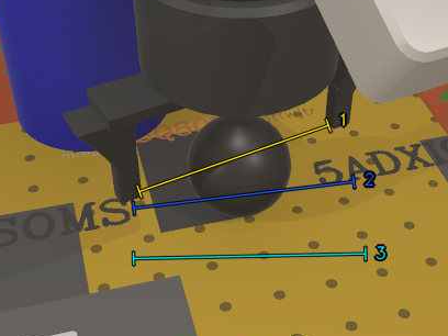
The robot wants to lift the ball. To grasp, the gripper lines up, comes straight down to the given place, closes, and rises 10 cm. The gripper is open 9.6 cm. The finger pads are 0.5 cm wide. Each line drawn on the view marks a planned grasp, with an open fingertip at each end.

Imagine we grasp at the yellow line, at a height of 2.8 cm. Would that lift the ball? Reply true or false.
true
